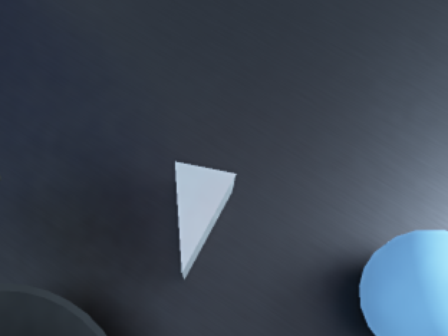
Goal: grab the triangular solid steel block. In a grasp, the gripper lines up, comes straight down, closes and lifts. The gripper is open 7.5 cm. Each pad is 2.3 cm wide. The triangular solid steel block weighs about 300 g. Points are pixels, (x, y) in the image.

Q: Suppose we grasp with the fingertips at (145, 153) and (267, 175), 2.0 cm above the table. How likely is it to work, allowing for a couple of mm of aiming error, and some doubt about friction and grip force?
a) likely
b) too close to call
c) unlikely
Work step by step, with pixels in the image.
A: Way in: clear.
The fingers overlap it by 1.5 cm from their tips.
Width at the pads: 3.5 cm
Once gripped, the pads press on it head-on.
Weight: about 300 g
Center of mass: (198, 209), 2.0 cm horizontally from the middle of where it's gripped
The pads can hold that.
Answer: a
